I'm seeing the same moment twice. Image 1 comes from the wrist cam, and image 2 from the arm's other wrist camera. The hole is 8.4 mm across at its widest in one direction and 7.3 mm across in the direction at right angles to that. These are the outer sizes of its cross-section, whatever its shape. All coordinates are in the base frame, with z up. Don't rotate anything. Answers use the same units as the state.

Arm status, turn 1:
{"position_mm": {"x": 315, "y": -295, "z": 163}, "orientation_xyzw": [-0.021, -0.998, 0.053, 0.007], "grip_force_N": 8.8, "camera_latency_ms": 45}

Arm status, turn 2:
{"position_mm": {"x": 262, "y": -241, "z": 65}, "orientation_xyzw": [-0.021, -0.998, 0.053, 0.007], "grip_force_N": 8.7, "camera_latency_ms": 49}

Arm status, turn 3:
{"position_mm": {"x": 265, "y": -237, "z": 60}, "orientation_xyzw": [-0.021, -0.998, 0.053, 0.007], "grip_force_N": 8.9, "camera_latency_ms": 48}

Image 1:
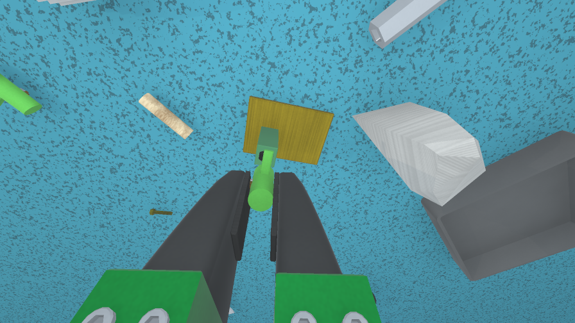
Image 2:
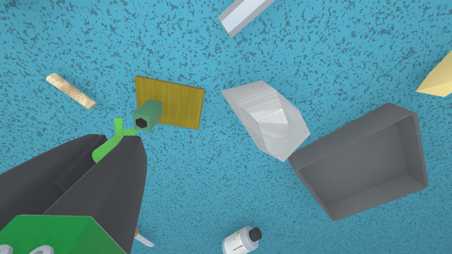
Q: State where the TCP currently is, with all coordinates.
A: {"x": 265, "y": -237, "z": 60}

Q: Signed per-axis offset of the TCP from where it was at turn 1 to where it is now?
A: {"x": -50, "y": 58, "z": -103}

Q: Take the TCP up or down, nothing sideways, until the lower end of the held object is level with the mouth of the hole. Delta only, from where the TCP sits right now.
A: {"x": 0, "y": 0, "z": -11}
